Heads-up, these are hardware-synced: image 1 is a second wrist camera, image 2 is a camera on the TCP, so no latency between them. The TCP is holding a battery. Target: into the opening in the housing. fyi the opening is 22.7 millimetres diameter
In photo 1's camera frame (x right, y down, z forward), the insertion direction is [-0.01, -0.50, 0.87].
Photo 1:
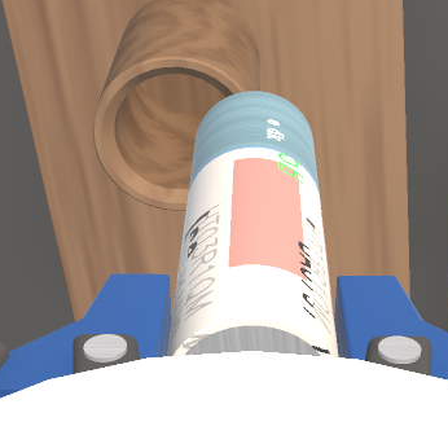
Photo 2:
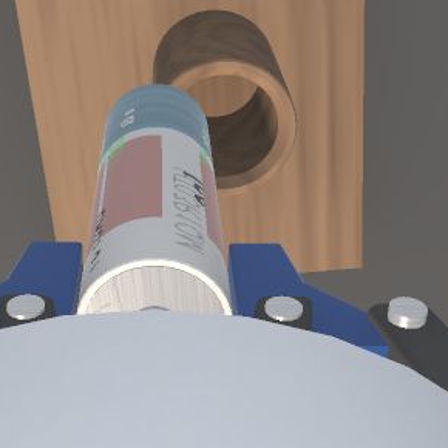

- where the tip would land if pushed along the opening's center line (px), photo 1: [254, 140]
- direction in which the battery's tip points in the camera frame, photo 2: [-0.01, -0.45, 0.89]
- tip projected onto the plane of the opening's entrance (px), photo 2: [156, 128]
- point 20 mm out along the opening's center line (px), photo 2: [231, 169]
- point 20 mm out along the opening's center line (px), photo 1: [167, 187]
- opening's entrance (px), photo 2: [224, 130]
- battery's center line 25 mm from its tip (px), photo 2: [156, 184]
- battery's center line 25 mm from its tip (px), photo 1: [253, 212]
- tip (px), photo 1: [254, 146]
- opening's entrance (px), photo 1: [176, 137]
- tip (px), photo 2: [156, 132]
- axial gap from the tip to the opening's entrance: 2.6 mm
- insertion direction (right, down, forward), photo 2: [-0.01, -0.45, 0.89]
